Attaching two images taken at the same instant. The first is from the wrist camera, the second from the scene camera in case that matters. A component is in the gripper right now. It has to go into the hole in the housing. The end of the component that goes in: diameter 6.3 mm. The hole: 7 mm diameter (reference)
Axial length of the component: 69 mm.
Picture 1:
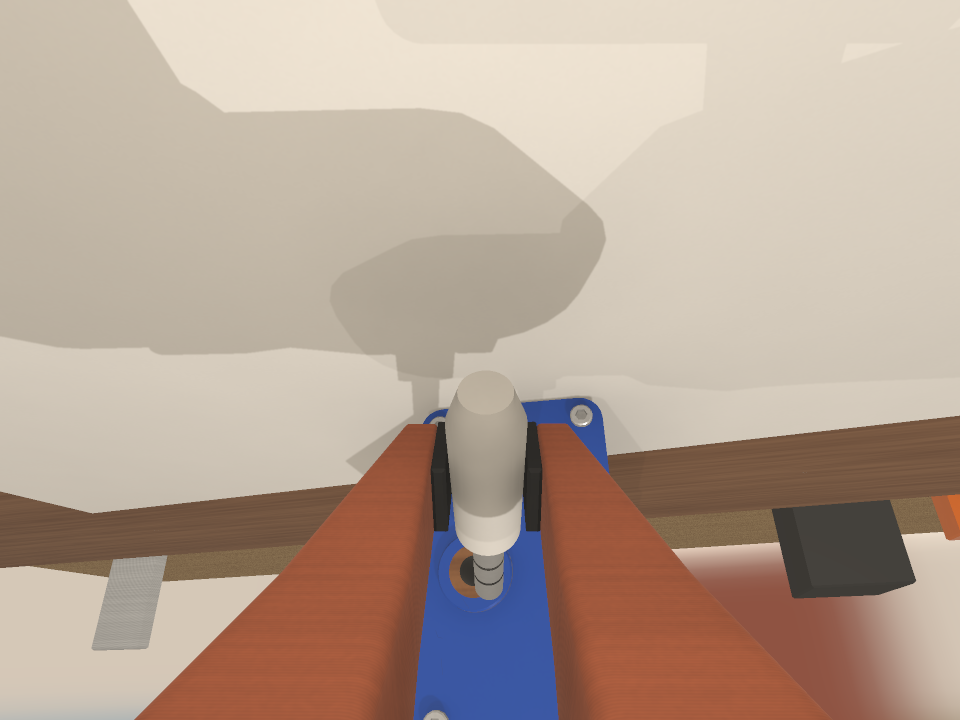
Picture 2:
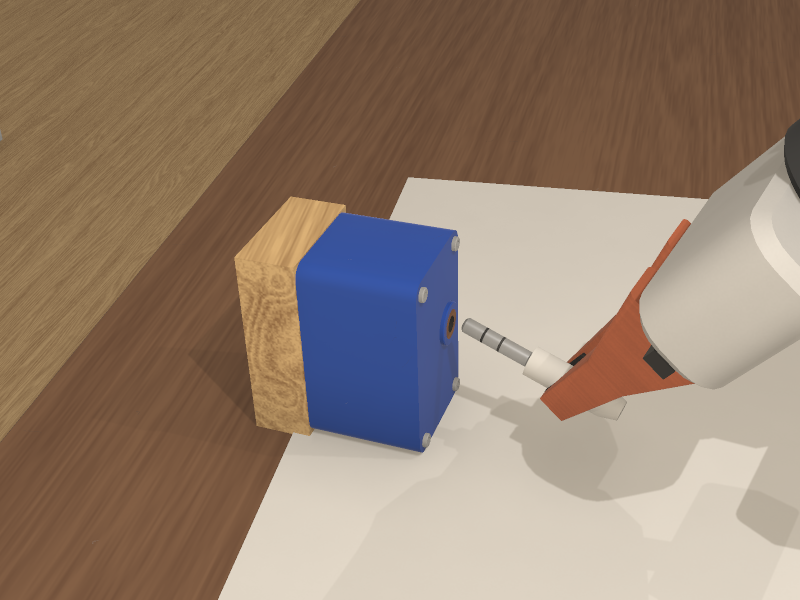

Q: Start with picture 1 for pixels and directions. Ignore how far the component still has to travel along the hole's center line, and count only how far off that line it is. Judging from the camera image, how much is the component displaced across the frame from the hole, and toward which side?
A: 5 mm toward the right
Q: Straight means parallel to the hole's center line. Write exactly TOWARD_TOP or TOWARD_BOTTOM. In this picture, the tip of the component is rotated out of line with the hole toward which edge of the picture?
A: TOWARD_BOTTOM
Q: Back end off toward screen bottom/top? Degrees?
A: Toward screen top, 16°
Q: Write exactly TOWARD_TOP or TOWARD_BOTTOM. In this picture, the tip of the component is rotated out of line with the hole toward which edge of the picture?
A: TOWARD_BOTTOM
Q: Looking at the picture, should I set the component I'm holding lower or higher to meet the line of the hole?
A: higher
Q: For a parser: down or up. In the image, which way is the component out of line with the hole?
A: down
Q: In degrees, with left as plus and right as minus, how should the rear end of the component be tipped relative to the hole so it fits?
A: +9°
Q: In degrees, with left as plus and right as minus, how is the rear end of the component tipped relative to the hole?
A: -9°
